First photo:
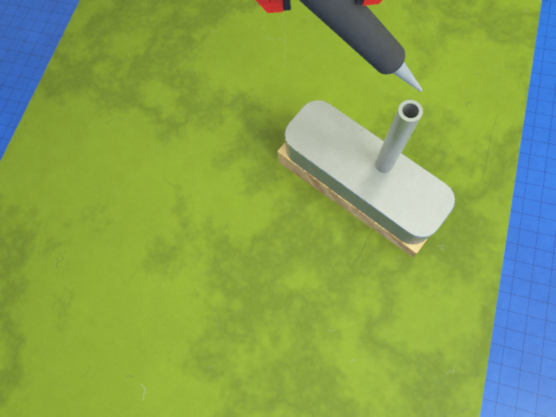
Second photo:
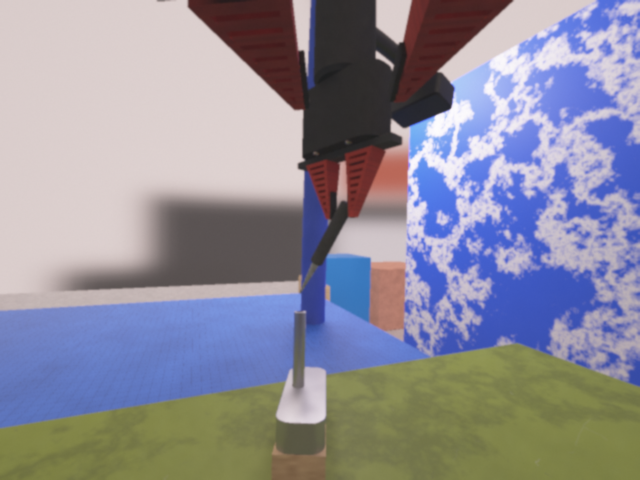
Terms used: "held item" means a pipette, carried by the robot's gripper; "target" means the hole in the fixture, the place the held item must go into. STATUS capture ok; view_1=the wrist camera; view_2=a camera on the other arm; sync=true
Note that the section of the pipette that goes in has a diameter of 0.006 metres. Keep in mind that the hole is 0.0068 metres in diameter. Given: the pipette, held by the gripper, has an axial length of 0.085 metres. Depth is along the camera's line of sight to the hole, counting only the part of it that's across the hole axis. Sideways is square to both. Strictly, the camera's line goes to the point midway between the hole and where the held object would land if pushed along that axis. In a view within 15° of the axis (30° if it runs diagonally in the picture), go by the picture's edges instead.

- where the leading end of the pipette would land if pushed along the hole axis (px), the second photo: [299, 311]
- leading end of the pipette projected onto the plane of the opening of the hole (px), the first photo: [411, 109]
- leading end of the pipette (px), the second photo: [299, 293]
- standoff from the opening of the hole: 15.0 mm
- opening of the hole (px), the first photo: [410, 110]
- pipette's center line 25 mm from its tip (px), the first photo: [397, 66]
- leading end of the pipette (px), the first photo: [420, 90]
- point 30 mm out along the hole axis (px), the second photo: [301, 275]
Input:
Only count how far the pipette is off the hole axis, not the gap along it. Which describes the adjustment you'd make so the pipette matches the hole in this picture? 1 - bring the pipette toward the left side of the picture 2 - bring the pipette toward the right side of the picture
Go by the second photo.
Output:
2
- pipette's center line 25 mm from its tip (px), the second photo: [312, 268]
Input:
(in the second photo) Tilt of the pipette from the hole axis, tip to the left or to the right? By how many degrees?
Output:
24° left
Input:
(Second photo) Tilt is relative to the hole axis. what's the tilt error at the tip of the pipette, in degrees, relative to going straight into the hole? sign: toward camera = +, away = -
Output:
-24°
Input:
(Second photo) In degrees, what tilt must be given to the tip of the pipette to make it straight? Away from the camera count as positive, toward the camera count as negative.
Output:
-24°
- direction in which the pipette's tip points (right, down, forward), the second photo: [-0.44, 0.84, 0.31]
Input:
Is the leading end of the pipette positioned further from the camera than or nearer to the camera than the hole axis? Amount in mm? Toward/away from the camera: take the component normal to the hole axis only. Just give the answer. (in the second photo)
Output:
0.1 mm nearer
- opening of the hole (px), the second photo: [300, 311]
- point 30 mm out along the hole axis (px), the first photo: [430, 69]
